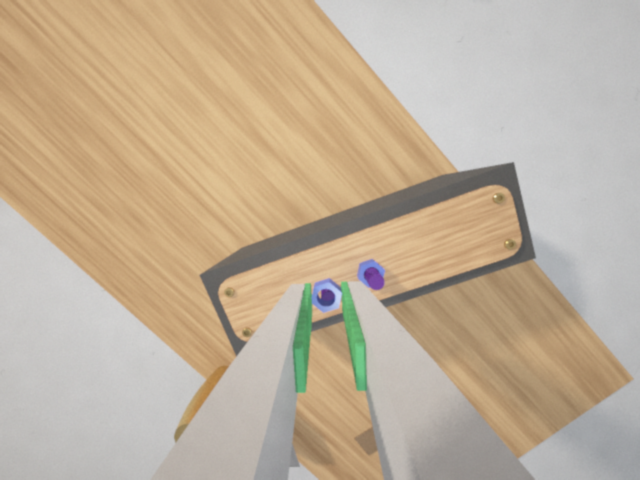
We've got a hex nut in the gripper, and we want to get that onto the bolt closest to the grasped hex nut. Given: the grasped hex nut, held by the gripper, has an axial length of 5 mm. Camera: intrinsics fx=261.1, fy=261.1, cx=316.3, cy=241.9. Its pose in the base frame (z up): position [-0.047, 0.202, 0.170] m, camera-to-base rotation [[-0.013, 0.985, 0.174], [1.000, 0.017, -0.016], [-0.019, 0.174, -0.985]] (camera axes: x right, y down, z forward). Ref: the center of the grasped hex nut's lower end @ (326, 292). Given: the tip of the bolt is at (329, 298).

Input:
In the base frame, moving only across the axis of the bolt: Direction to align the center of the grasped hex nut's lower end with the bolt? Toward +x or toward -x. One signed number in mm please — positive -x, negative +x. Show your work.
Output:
Move to the right ≈ 0.6 mm, along [-0.08, 1.00, 0.00]
Move further from the camera ≈ 3.4 mm, along [1.00, 0.08, 0.00]
x: 0.6 × -0.08 + 3.4 × 1.0 = 3.4 mm
Answer: -3.4

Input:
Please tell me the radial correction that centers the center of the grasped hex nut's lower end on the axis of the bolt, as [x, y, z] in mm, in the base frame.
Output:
[3.3, 0.9, 0.0]

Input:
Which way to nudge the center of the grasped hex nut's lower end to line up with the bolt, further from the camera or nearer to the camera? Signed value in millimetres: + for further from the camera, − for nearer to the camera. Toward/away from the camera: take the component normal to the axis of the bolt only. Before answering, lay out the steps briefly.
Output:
Leading end at (326, 292), bolt at (329, 298)
Gap along the axis ≈ 2.1 mm
Pushed straight on, it lands at (326, 290)
Its miss has a component of 8.9 px nearer to the camera
Scale that way ≈ 2.61 px/mm
Offset = 8.9 / 2.61 = 3.4 mm
Answer: 3.4

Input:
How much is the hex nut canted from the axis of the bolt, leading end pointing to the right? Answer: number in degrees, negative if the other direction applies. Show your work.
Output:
Leading end at (326, 292)
10 mm back along its center line: (325, 303)
If it were straight, that would be at (327, 303)
The difference has a component of 2.0 px to the left
At about 3.15 px/mm, that's 2.0 / 3.15 = 0.6 mm
Its back end leans asin(0.6 / 10) = 3° that way, so its leading end points to the right
Answer: 3

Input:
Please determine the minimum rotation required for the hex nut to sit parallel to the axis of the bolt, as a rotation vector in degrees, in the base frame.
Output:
[-4, 0, 0]
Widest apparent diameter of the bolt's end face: 16 px
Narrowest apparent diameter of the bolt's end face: 15 px
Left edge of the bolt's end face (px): (321, 299)
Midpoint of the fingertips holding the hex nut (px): (326, 296)
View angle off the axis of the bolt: 22°
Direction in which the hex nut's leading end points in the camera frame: [0.08, -0.17, 0.98]
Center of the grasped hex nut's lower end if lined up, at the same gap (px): (329, 301)
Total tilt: 4°
